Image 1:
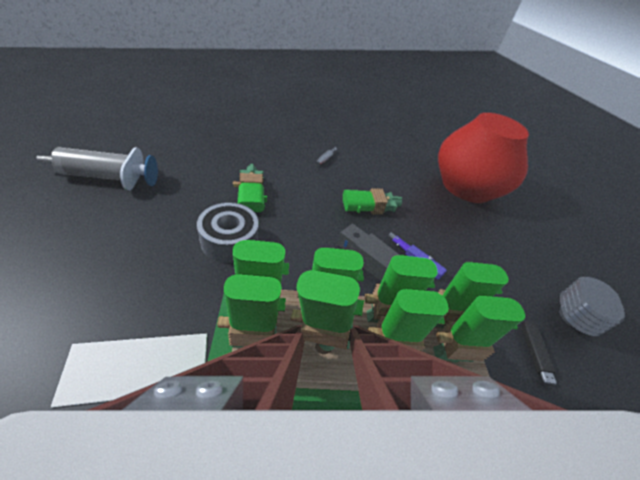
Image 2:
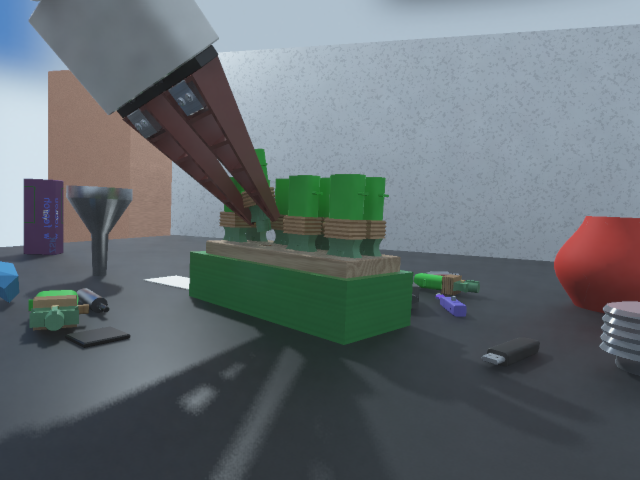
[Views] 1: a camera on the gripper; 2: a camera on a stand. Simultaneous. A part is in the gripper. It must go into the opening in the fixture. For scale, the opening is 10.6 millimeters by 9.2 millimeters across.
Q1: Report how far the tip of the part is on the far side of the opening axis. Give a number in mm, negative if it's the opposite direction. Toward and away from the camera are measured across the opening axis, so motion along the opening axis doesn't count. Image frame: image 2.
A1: -2.2
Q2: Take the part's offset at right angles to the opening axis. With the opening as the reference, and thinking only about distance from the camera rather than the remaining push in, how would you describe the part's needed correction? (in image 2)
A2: Further from the camera
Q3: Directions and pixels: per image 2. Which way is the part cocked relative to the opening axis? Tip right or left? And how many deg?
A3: Right, 10°
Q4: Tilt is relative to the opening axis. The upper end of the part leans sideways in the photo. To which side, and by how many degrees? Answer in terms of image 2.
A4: Left, 10°
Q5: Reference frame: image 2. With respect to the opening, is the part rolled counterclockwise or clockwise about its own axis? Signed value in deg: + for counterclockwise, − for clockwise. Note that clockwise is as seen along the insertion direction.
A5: -12
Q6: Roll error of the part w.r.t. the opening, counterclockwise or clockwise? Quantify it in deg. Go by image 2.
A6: Clockwise, 12°
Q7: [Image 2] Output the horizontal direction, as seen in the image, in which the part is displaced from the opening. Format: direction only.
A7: left
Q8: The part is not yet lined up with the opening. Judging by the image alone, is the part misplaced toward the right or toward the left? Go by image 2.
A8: Toward the left
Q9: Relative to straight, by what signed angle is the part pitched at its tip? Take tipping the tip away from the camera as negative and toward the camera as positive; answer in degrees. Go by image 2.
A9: +3°
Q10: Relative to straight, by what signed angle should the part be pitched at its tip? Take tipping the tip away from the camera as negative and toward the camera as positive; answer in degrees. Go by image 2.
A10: -3°
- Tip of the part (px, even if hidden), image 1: (327, 342)
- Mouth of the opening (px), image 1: (323, 345)
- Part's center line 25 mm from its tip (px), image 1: (327, 321)
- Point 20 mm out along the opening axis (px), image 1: (329, 327)
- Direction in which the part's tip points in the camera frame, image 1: [0.00, 0.59, 0.81]
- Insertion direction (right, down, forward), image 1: [-0.16, 0.66, 0.73]
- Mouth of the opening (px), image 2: (265, 245)
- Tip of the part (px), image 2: (263, 231)
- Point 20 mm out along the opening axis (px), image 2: (266, 216)
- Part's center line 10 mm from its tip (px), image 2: (261, 217)
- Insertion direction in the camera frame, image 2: [-0.05, 1.00, 0.07]
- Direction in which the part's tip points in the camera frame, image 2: [0.14, 0.99, 0.04]
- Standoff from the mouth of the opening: 9.7 mm
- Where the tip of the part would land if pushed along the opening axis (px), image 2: (263, 245)
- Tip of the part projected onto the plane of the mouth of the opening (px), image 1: (324, 351)
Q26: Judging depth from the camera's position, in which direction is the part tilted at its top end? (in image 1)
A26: Toward the camera's position
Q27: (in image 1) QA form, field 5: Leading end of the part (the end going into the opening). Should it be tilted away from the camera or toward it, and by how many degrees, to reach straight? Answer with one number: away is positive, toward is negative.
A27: -8°
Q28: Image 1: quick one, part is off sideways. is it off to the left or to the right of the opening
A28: to the right
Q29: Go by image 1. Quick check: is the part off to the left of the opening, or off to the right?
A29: It's off to the right.
